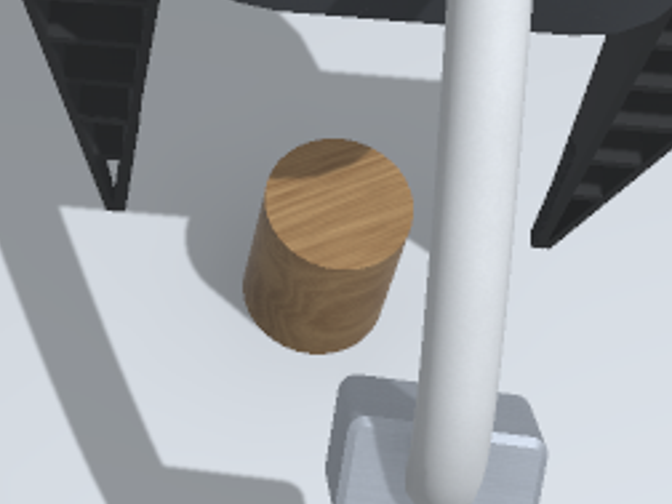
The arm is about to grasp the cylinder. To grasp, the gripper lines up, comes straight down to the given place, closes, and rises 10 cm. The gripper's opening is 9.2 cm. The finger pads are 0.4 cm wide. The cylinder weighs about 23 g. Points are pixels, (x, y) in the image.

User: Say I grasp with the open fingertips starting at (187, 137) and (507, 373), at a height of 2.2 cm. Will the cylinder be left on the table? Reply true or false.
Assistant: false
